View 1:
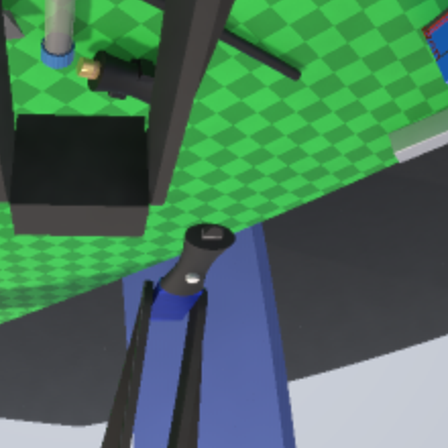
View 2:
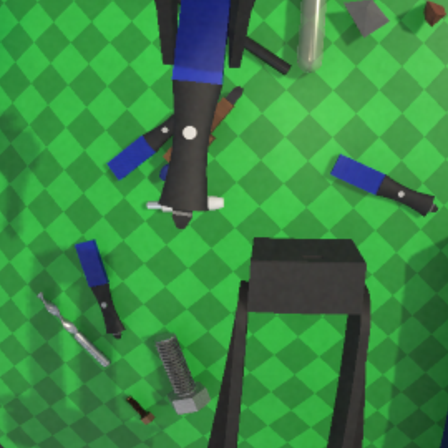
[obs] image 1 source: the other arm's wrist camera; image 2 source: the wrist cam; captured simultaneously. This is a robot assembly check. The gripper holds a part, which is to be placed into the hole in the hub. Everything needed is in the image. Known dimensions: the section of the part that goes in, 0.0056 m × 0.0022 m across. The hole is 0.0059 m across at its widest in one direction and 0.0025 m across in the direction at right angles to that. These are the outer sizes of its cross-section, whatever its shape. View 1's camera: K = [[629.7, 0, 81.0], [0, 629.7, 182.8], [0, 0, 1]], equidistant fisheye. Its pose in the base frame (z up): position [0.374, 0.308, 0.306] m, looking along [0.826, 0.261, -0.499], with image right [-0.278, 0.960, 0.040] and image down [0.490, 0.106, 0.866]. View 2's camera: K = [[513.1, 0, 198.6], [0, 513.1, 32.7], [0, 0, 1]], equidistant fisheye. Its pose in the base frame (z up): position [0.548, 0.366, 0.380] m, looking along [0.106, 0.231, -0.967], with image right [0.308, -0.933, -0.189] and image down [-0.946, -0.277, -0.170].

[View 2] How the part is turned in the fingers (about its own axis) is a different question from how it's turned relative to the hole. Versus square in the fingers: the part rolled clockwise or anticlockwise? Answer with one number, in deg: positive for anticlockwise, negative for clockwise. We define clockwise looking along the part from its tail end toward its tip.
-7
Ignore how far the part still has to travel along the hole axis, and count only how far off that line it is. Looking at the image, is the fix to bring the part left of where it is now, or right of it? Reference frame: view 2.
The fix is to bring it right.
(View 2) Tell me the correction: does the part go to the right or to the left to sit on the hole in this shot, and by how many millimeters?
To the right, 38.7 millimeters
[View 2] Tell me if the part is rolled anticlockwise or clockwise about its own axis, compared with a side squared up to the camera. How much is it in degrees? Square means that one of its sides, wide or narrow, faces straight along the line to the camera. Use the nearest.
Unclear from this view: somewhere between 14 degrees clockwise and 26 degrees anticlockwise. A closer look or another angle would help.
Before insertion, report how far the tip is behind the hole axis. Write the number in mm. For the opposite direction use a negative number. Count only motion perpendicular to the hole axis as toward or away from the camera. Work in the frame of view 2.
2.8
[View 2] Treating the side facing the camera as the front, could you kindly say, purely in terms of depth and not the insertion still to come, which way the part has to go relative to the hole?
Toward the front
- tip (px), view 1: (216, 226)
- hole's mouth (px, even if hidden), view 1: (73, 218)
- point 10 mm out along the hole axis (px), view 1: (73, 235)
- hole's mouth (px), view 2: (313, 256)
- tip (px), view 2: (180, 228)
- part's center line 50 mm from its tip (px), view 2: (199, 59)
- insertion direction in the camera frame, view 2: [-0.04, 0.99, -0.13]
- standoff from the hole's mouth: 6.2 mm
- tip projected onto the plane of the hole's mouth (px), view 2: (180, 248)
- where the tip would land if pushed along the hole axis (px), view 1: (221, 215)
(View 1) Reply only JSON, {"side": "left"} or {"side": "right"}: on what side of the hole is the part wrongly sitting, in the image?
{"side": "right"}
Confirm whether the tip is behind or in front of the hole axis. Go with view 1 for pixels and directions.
behind
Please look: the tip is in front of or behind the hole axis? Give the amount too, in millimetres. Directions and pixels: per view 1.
behind, 10.1 mm
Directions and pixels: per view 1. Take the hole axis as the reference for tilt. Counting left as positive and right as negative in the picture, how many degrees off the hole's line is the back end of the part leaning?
4°
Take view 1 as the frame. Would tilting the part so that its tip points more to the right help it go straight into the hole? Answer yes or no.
no
